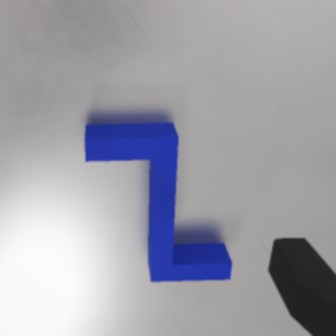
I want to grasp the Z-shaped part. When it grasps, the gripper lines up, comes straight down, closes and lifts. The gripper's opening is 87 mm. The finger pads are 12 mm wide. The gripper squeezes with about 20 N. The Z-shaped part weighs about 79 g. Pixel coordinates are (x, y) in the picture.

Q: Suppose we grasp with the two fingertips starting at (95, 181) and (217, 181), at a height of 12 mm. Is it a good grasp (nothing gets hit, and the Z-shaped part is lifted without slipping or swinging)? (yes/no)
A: yes
